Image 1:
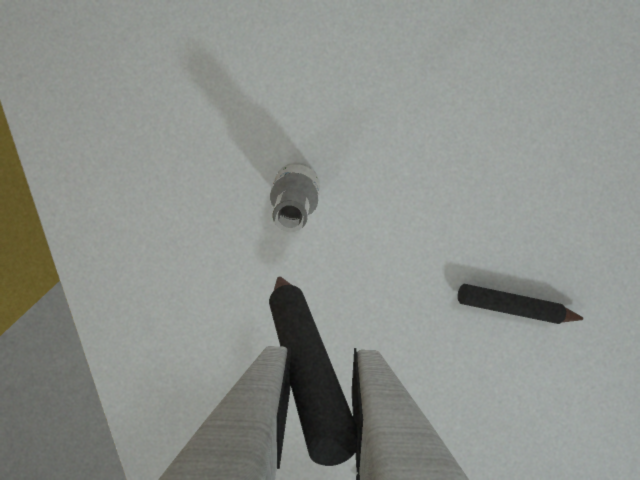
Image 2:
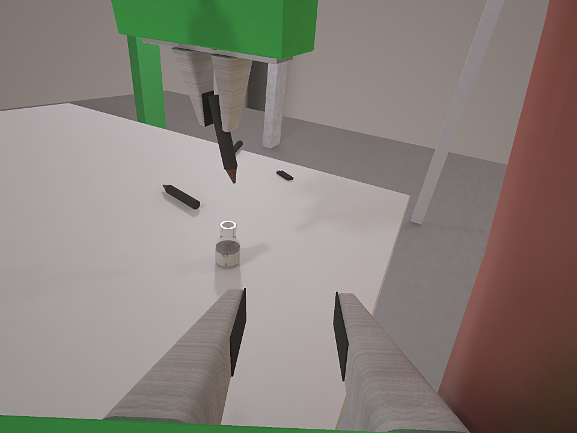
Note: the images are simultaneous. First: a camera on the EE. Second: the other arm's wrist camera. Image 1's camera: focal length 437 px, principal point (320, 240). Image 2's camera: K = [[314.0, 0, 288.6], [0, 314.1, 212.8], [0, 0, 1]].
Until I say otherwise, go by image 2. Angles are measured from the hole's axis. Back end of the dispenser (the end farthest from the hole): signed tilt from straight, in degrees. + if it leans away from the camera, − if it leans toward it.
9°
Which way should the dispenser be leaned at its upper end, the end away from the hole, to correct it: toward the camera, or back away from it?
Toward the camera
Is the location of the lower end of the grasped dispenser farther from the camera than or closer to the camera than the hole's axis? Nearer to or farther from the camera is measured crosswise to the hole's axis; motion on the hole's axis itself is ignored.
Farther
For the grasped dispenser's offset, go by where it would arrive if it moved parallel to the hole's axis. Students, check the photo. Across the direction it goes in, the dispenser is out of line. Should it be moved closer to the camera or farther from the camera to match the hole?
Closer
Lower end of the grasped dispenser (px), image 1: (279, 278)
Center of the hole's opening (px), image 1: (289, 216)
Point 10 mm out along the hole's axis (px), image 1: (288, 225)
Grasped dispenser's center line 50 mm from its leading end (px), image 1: (306, 359)
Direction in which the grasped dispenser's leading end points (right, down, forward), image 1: [-0.25, -0.42, 0.87]
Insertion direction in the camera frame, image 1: [0.03, -0.44, 0.90]
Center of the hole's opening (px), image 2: (228, 224)
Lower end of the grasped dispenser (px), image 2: (234, 183)
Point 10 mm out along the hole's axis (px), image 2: (228, 216)
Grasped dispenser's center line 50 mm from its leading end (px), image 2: (223, 132)
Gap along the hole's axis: 4.45 cm
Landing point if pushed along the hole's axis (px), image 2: (233, 221)
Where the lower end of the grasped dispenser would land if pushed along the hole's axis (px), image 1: (289, 232)
